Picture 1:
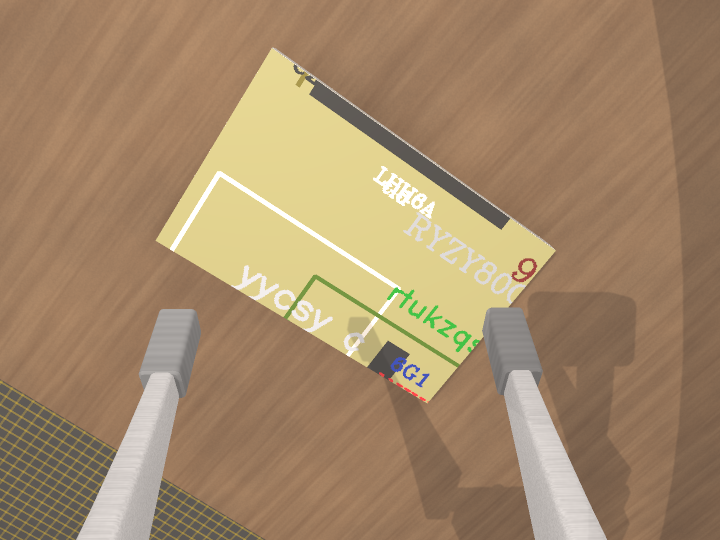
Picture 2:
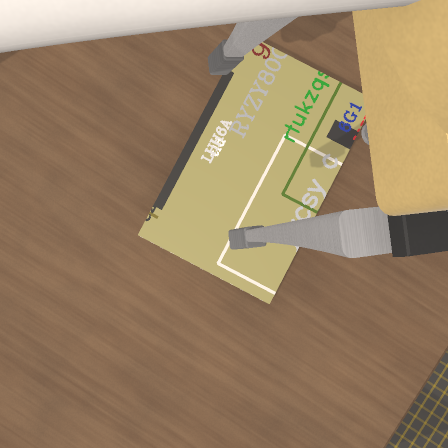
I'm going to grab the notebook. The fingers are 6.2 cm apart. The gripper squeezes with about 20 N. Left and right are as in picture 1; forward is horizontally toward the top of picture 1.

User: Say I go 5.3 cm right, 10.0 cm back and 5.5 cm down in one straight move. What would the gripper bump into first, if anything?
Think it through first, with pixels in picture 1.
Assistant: Path of the gripper's tip: (342, 320) to (490, 503)
Height above the table: 12.1 cm to 6.6 cm
Nothing is in the way.
Answer: Nothing
